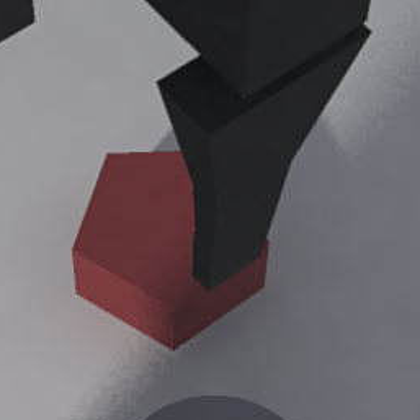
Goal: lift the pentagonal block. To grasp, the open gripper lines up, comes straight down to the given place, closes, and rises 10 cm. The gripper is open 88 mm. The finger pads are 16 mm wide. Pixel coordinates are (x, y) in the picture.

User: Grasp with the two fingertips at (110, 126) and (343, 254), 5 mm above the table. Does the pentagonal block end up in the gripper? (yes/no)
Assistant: no
